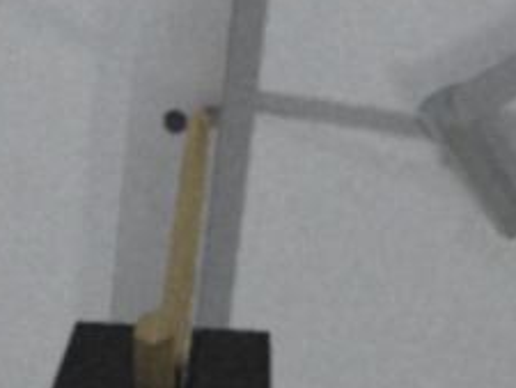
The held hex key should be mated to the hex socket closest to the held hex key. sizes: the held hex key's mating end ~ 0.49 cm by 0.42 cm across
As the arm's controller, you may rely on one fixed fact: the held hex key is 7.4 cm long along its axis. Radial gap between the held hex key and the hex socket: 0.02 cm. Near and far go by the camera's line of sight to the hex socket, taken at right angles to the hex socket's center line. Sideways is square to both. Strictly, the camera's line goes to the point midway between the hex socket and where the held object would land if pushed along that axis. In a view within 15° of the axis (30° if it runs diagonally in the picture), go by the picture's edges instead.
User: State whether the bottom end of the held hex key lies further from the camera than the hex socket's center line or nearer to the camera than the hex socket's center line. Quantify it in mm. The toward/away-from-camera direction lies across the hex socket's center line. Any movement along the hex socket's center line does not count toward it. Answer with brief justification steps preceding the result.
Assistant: Leading end at (199, 119), hex socket at (175, 122)
Gap along the axis ≈ 1.8 mm
Pushed straight in, it lands at (201, 116)
Its miss has a component of 16.0 px nearer to the camera
Scale that way ≈ 4.71 px/mm
Offset = 16.0 / 4.71 = 3.4 mm
=> 3.4 mm nearer
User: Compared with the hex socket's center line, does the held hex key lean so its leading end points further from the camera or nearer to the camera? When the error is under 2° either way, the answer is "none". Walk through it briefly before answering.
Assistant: Leading end at (199, 119)
50 mm back along its center line: (173, 331)
If it were straight, that would be at (139, 266)
The difference has a component of 53.8 px further from the camera
At about 6.31 px/mm, that's 53.8 / 6.31 = 8.5 mm
Its rear end leans asin(8.5 / 50) = 10° that way, so its leading end points nearer to the camera
=> nearer
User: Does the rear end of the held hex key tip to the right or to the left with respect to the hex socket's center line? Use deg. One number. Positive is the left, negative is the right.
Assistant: -9
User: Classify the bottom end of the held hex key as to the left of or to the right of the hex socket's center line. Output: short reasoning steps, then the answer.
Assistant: Leading end at (199, 119), hex socket at (175, 122)
Gap along the axis ≈ 1.8 mm
Pushed straight in, it lands at (201, 116)
Its miss has a component of 21.7 px to the right
Scale that way ≈ 5.05 px/mm
Offset = 21.7 / 5.05 = 4.3 mm
=> right
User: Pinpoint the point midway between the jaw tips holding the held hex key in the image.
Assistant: (174, 352)
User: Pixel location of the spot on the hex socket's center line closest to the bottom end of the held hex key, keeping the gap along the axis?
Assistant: (173, 126)
